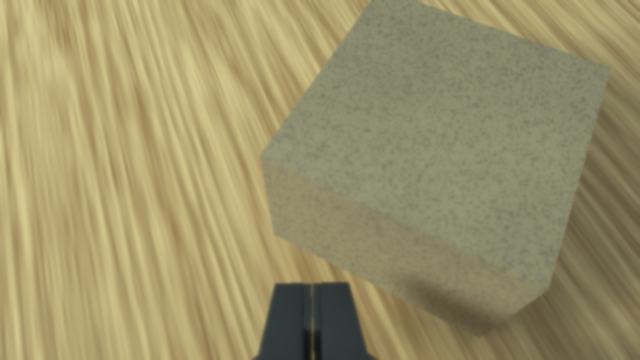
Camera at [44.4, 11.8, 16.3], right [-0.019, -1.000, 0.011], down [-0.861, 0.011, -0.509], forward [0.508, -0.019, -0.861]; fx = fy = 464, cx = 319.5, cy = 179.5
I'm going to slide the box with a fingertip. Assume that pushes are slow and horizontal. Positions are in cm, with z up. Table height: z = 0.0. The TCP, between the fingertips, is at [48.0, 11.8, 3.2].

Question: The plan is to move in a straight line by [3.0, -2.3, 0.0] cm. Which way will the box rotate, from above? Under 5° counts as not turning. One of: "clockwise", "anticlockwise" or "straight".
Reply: straight
